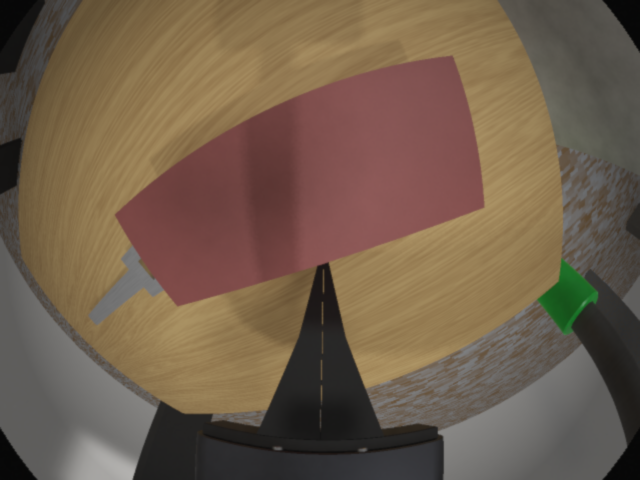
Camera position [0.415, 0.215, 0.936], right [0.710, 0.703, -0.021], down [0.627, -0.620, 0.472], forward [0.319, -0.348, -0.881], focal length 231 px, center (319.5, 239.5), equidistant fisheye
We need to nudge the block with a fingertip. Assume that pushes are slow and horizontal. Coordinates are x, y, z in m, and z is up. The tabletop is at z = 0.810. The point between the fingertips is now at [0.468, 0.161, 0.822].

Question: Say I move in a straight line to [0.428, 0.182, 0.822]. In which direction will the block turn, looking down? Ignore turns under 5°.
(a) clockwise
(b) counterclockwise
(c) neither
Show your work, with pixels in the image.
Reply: The push goes from [323, 262] to [296, 190].
In the image, it goes mostly up.
The center of mass is at [284, 184]. Projected to the push's height, it's at [288, 177].
The push's line passes through the center of mass.
Pushing up, through the center of mass, slides it with almost no turn.
Answer: c
